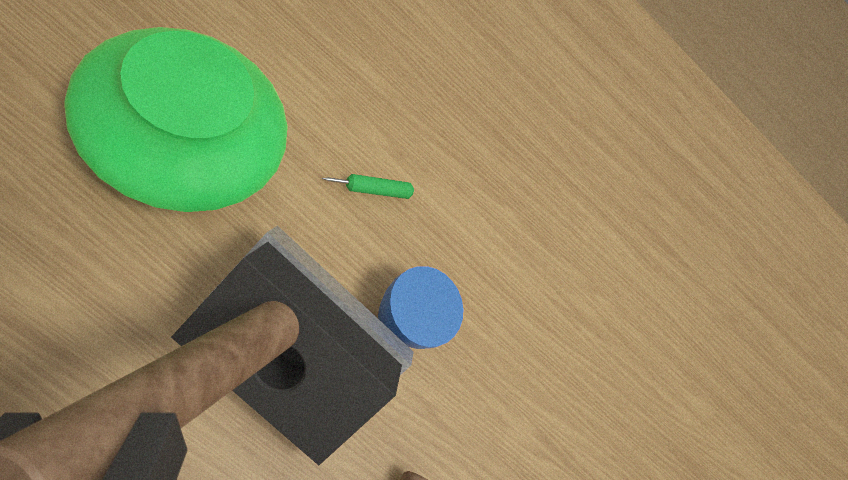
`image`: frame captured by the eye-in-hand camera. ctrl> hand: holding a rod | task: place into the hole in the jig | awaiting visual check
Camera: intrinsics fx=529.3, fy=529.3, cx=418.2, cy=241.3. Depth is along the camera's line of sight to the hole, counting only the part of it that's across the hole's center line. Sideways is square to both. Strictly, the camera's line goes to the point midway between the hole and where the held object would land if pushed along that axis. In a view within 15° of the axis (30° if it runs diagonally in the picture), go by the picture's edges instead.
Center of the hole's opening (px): [279, 367]
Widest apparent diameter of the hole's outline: 50 px
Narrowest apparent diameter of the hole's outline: 45 px
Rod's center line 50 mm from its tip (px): [195, 376]
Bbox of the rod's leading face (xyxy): [256, 303, 297, 346]
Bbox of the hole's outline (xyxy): [254, 344, 303, 390]
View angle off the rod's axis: 33 degrees
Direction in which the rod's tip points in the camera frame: [0.23, -0.16, 0.96]
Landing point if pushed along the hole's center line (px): [279, 321]

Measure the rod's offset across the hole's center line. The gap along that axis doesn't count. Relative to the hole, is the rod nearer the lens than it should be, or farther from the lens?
Nearer

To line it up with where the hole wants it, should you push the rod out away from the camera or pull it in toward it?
Push out

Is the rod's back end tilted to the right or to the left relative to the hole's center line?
Left

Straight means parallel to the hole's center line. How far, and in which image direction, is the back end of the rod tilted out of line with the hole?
10° to the left

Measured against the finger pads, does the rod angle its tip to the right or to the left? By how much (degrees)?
Right, 13 degrees
